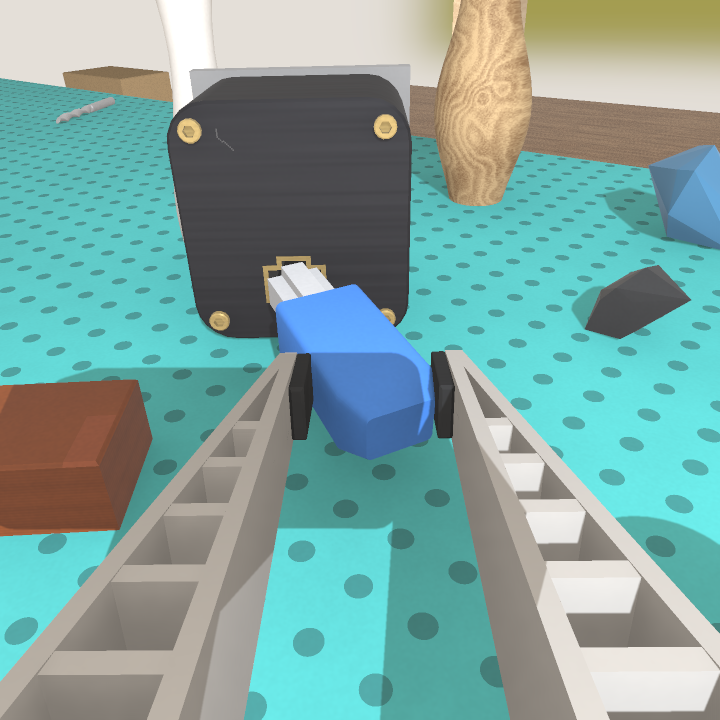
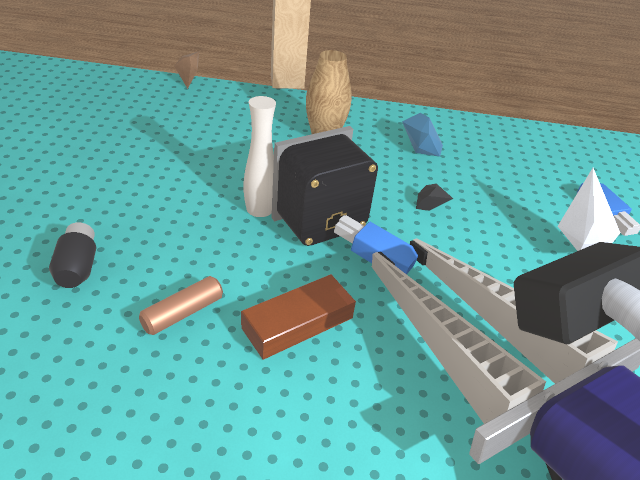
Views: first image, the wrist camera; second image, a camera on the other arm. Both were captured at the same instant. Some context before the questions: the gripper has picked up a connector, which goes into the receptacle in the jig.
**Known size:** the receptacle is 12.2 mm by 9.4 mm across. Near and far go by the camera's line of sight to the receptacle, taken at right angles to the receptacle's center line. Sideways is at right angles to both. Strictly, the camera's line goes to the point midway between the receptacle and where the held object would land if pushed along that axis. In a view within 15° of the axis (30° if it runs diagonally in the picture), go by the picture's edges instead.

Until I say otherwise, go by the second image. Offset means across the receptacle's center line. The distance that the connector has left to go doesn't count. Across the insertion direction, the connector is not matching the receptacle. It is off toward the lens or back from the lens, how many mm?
Toward the lens, 1 mm.

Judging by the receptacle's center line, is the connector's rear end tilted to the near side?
No

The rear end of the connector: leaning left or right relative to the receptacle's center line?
Right
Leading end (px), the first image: x=292, y=285
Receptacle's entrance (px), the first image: x=295, y=284
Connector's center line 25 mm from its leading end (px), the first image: x=337, y=345
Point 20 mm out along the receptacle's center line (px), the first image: x=286, y=325
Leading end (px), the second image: x=339, y=223
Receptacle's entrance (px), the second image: x=336, y=221
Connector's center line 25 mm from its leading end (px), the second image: x=373, y=243
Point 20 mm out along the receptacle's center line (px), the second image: x=353, y=241
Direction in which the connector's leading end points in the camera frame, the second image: [-0.81, -0.50, 0.31]
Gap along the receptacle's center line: 4 mm
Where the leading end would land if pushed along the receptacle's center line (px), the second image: x=336, y=219
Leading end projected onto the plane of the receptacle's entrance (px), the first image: x=294, y=277
